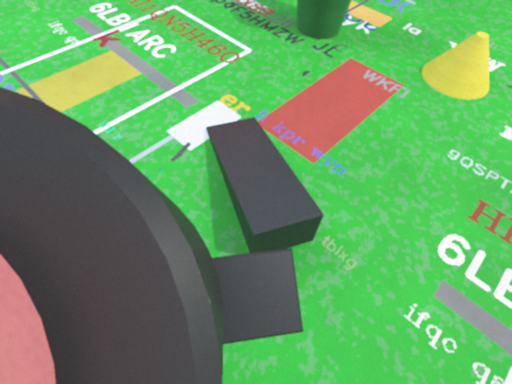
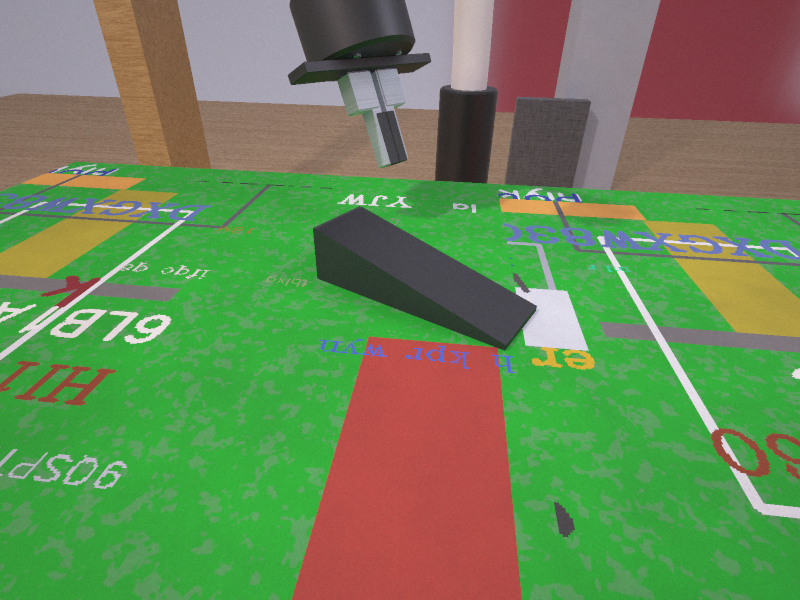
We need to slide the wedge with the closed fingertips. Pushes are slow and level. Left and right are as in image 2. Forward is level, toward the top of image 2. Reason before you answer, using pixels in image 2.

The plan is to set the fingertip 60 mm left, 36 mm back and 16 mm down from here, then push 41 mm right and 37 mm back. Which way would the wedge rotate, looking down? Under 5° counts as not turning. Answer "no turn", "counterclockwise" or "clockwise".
Center of mass: (397, 268)
Path: (291, 206) to (356, 232)
Looking along the push, its line passes 4 mm right of the center of mass.
That leaves almost no lever to turn it.
Answer: no turn
